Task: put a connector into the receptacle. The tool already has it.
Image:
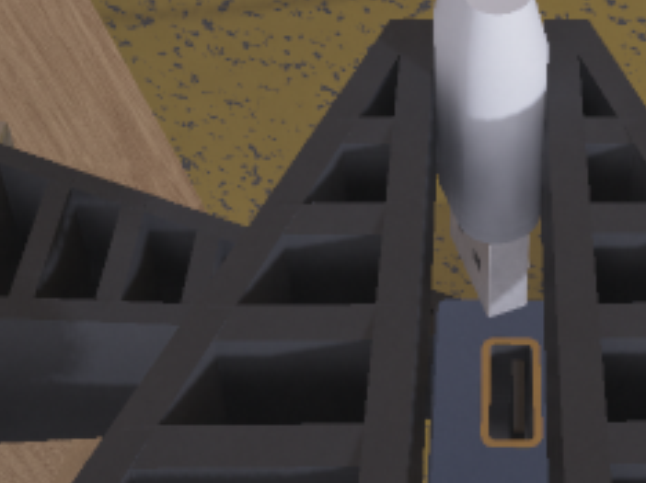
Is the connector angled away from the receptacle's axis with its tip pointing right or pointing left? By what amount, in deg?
Right, 1 degree

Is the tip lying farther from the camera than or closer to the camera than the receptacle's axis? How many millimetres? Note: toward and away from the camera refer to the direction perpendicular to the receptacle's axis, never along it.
Closer, 0.1 mm

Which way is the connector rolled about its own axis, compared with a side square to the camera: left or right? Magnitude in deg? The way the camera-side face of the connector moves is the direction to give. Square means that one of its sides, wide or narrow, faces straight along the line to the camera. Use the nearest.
Right, 21 degrees

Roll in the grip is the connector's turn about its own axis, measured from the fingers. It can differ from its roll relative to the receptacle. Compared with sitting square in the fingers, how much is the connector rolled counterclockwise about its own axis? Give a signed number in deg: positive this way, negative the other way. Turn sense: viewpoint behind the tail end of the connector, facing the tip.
21

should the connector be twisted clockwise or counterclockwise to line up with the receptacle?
clockwise
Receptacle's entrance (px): (511, 390)
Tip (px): (487, 269)
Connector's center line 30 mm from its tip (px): (489, 67)
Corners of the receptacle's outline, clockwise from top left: (489, 344), (532, 344), (534, 440), (489, 440)
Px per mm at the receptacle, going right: 8.5
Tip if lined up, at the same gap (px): (518, 269)
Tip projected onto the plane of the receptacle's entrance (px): (482, 390)
